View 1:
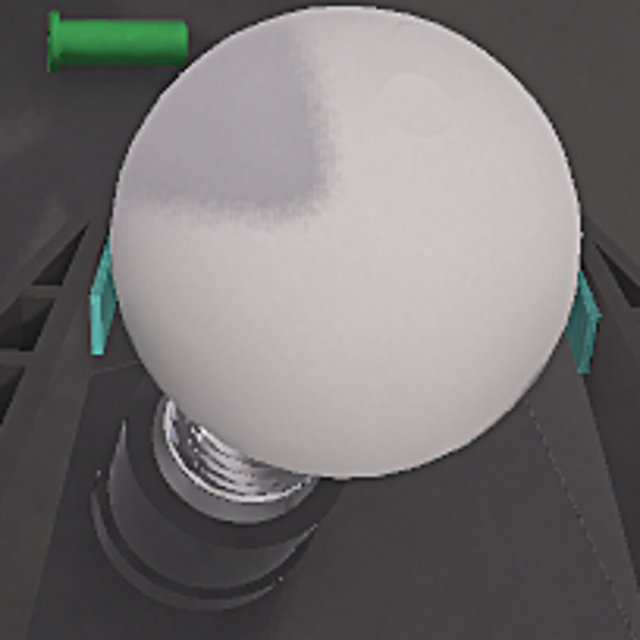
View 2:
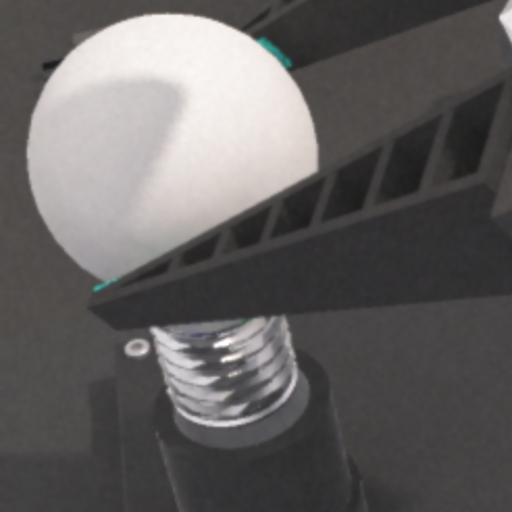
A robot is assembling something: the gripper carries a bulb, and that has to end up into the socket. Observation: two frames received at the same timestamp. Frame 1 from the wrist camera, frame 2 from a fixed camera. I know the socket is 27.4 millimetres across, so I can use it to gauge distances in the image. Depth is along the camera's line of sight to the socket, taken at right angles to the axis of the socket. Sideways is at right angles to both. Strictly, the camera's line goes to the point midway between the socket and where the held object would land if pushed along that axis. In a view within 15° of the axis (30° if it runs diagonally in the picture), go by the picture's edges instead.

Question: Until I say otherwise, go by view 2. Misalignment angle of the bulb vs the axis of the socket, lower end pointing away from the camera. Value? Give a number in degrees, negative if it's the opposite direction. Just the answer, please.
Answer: -0.1
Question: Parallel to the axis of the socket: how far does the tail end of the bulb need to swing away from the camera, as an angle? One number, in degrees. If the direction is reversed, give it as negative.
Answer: -0.1
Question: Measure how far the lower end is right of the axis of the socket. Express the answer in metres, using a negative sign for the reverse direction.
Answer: -0.001
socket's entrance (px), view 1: [240, 438]
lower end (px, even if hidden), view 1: [245, 427]
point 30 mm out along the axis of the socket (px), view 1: [284, 360]
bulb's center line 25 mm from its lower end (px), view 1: [281, 360]
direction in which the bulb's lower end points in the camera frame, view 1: [-0.15, 0.58, 0.80]
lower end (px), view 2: [235, 388]
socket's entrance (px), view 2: [241, 400]
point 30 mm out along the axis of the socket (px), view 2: [211, 285]
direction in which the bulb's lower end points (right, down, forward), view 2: [0.08, 0.74, 0.67]
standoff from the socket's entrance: 0.003 m
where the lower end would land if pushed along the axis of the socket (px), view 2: [238, 400]
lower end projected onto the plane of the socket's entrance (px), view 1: [240, 434]
